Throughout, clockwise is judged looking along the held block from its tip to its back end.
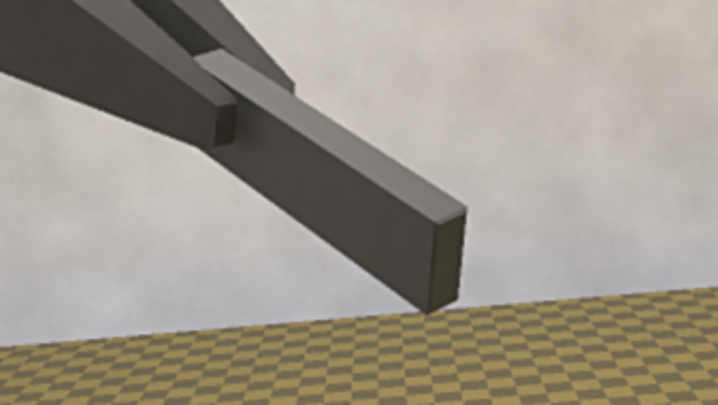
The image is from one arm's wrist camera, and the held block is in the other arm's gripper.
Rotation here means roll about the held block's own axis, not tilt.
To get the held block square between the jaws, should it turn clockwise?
Yes
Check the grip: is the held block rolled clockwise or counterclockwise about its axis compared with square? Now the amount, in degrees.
Counterclockwise, 9°
